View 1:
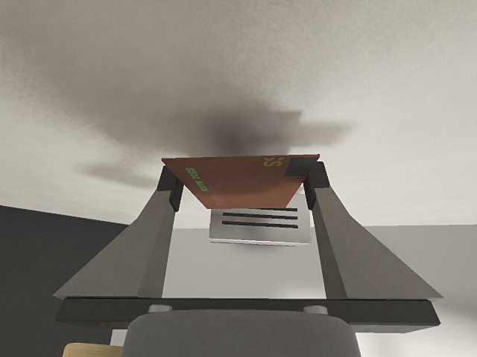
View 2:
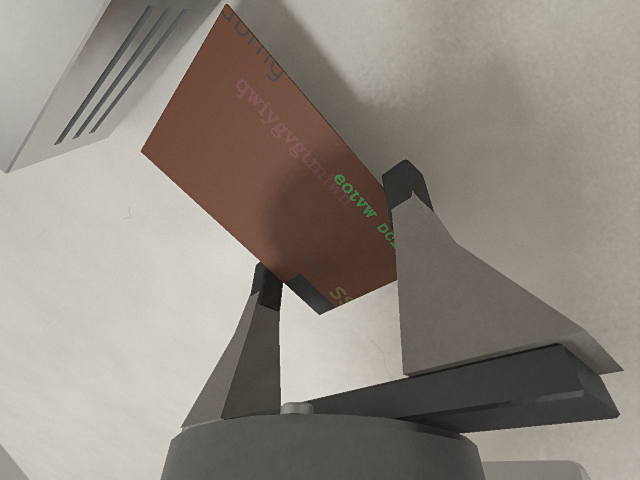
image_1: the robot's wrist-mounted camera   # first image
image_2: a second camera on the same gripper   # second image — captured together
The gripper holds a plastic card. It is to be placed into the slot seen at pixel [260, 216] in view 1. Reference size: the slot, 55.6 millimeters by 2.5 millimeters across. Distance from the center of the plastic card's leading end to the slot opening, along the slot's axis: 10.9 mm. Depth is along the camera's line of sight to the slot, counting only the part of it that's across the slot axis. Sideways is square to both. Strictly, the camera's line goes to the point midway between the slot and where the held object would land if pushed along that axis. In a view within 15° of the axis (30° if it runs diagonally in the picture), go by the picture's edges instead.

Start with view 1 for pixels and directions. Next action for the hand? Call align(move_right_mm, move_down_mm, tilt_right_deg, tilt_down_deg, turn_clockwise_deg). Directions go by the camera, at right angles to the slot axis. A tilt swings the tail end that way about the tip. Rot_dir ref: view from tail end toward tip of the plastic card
align(12.0, 3.8, 8, 1, 3)
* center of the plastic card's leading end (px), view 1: (245, 208)
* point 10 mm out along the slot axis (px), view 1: (262, 213)
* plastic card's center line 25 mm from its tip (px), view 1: (244, 199)
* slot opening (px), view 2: (115, 83)
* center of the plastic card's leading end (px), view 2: (175, 90)
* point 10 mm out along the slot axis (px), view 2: (143, 115)
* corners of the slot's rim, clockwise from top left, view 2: (167, 7), (173, 7), (78, 137), (71, 139)
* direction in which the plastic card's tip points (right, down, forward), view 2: [-0.68, -0.69, -0.27]
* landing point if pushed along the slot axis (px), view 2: (145, 52)
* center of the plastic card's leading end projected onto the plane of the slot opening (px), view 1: (244, 210)
